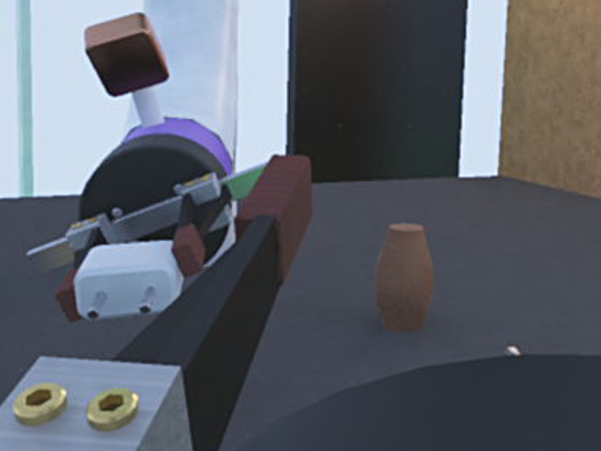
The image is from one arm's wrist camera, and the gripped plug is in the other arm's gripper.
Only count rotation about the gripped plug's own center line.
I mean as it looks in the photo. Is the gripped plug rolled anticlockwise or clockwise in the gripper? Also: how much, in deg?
clockwise, 18°
